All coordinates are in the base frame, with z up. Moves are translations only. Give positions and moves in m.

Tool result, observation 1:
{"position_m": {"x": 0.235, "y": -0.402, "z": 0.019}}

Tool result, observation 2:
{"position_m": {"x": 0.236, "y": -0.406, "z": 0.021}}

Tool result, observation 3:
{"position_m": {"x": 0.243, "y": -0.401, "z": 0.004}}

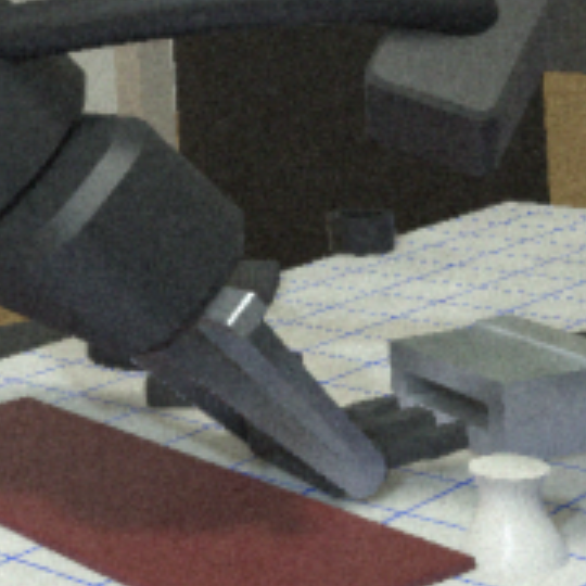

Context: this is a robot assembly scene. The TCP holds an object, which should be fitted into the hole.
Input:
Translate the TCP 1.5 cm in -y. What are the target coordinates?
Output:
{"x": 0.243, "y": -0.416, "z": 0.004}

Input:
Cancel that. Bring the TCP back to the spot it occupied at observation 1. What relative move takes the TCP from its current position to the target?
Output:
{"x": -0.008, "y": -0.001, "z": 0.015}
